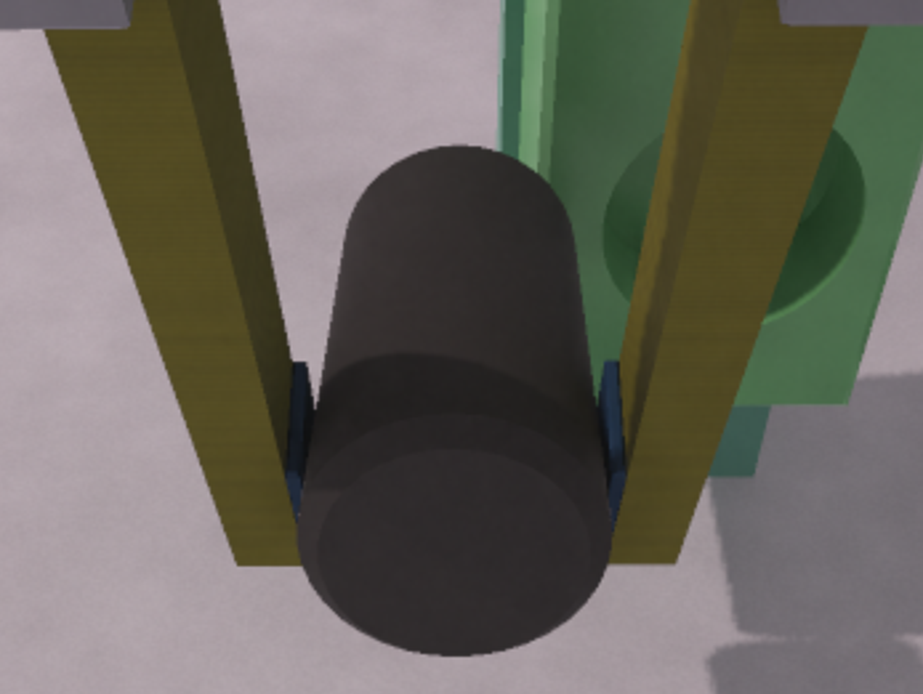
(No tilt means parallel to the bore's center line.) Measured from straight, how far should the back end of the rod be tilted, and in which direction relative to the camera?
7°, away from the camera
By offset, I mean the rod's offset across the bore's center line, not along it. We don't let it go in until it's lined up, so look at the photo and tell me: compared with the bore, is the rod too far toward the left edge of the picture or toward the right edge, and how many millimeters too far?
Toward the left edge, 32 mm
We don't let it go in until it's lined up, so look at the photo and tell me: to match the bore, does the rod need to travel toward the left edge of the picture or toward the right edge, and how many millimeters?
Toward the right edge, 32 mm
